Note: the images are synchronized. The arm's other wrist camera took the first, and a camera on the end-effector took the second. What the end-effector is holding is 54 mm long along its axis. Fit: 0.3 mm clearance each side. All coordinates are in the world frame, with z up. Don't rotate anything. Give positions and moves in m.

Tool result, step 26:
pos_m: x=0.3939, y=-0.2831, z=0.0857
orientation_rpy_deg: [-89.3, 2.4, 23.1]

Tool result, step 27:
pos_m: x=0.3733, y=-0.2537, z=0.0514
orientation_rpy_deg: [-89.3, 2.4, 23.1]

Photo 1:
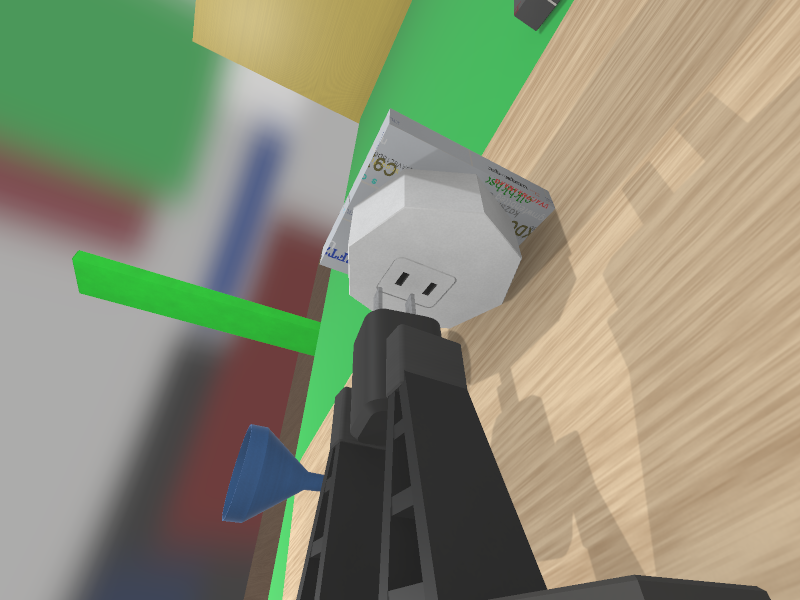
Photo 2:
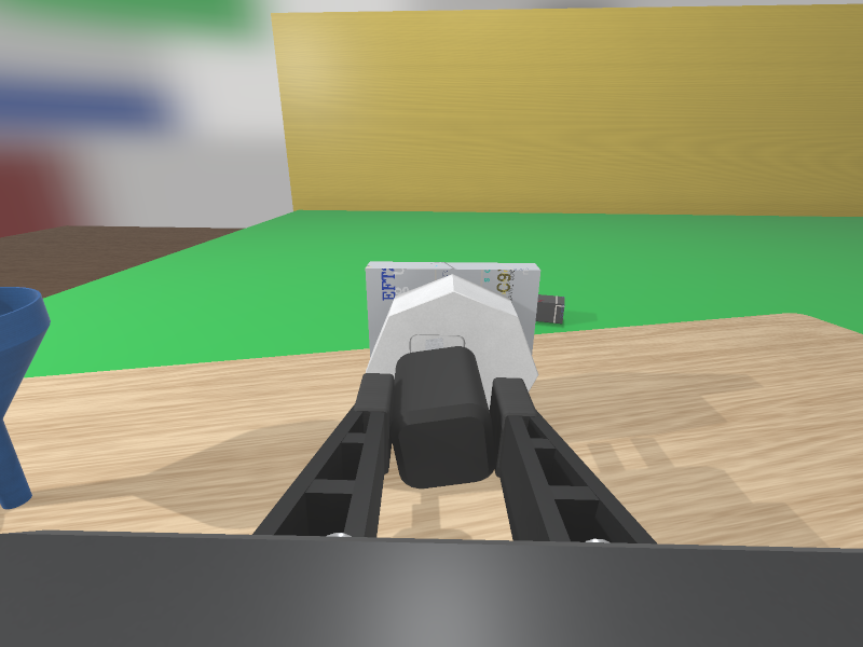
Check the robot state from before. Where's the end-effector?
x=0.3733, y=-0.2537, z=0.0514

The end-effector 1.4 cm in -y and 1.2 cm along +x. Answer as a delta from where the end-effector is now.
x=0.0120, y=-0.0140, z=0.0000
